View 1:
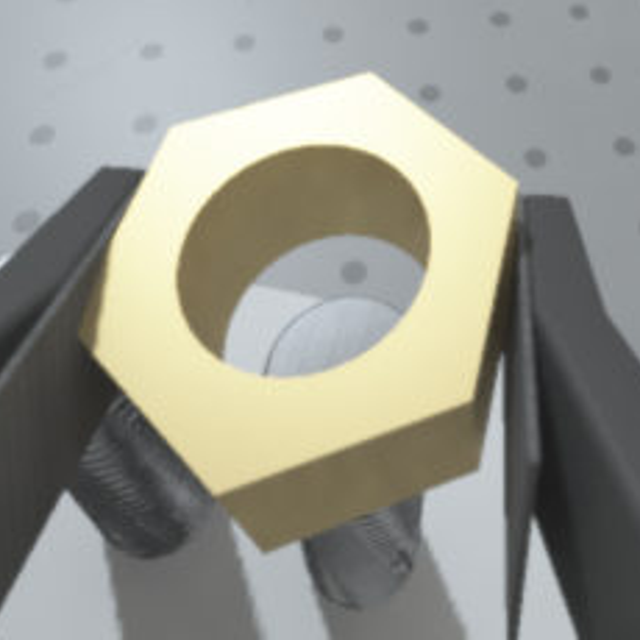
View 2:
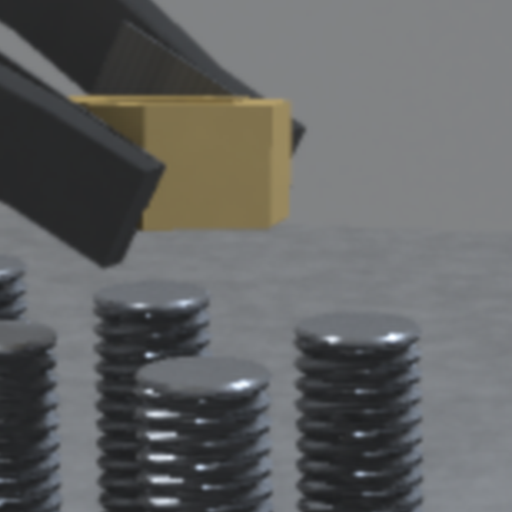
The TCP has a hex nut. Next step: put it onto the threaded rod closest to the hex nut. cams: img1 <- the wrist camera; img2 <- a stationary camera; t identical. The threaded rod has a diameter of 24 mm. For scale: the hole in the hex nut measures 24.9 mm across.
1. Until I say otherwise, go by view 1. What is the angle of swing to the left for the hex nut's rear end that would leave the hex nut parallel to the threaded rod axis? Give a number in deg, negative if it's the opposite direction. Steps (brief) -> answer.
Leading end at [335, 334]
20 mm back along its center line: [306, 251]
If it were straight, that would be at [326, 249]
The difference has a component of 20.0 px to the left
At about 10.41 px/mm, that's 20.0 / 10.41 = 1.9 mm
Its rear end leans asin(1.9 / 20) = 5° that way, so its leading end points to the right
Answer: -5
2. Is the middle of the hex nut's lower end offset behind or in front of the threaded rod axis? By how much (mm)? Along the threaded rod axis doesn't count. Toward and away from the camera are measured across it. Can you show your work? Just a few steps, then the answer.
View 1: leading end at [335, 334], threaded rod at [347, 372]
View 2: leading end at [168, 219], threaded rod at [202, 370]
Let g be the gap along the axis, d the offset away from view 1's camera, and s the offset to the right in view 1
s ≈ -1.0 mm
In view 1 it looks 4.2 mm out along the axis: 0.37 g + 0.93 d + 0.01 s = 4.2
In view 2 it looks 25.9 mm out along the axis: 0.97 g - 0.07 d - 0.23 s = 25.9
Solving: g = 26.0 mm, d = -5.8 mm
Answer: 5.8 mm in front
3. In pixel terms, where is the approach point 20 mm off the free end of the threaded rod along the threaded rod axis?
[341, 308]
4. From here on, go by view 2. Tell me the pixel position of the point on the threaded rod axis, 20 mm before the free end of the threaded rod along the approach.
[200, 256]
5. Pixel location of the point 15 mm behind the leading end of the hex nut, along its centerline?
[169, 132]
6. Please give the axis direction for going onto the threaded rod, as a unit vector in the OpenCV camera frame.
[0.03, 0.99, 0.11]
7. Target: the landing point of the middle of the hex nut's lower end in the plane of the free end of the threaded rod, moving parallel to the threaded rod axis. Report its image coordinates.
[172, 367]
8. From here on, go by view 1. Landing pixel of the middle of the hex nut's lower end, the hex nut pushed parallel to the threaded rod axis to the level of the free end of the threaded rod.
[344, 417]
